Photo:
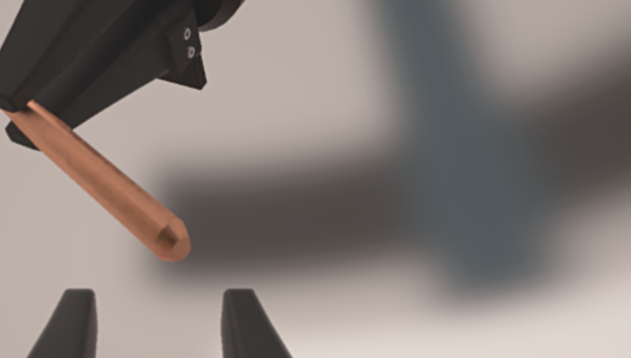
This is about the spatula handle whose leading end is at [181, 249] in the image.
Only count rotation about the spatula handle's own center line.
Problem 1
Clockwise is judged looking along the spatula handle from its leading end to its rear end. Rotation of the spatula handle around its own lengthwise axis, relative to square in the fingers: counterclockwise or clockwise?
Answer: Clockwise
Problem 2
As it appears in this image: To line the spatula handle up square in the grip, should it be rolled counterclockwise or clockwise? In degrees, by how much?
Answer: 6° counterclockwise
